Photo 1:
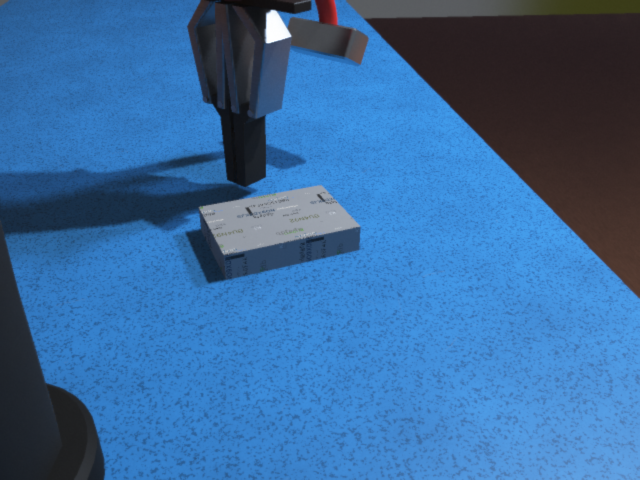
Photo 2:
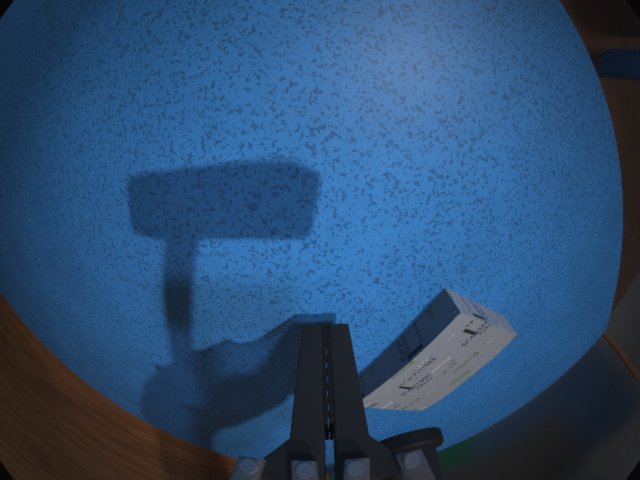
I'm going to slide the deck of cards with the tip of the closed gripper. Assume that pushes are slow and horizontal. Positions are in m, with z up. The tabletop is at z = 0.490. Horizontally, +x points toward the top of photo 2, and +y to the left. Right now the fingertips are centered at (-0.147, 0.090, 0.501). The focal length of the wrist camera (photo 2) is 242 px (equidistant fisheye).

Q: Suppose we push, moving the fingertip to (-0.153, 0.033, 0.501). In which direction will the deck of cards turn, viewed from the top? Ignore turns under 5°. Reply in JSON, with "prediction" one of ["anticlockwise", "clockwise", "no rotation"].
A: {"prediction": "clockwise"}
